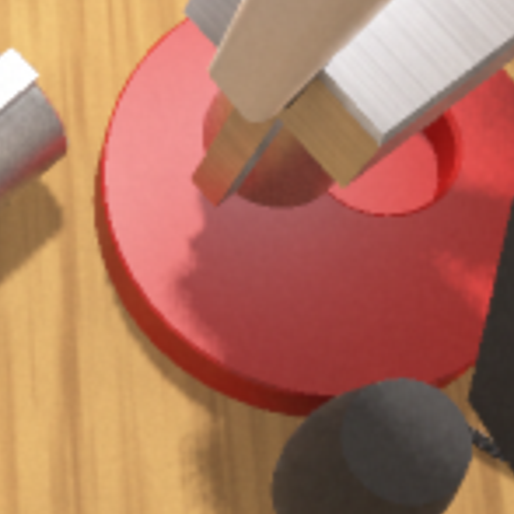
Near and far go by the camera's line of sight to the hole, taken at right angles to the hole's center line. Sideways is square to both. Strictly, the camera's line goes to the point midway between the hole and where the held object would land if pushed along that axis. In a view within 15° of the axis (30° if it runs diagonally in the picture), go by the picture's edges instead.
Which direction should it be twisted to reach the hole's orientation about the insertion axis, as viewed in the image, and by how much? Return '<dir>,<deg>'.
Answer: clockwise,18

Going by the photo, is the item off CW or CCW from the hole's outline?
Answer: It's off 18° CCW.

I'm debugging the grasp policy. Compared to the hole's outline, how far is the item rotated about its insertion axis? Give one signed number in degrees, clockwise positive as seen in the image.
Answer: -18°

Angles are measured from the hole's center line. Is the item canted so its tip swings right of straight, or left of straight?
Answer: Left

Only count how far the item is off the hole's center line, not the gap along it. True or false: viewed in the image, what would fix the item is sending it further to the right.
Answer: True

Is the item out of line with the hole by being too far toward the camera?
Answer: Yes
